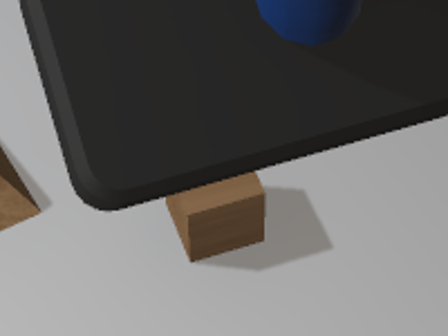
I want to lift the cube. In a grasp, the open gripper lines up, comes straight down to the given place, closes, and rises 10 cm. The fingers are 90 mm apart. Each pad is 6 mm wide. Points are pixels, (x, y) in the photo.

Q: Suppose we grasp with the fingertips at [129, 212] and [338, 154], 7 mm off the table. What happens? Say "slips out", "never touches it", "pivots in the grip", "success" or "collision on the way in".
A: success
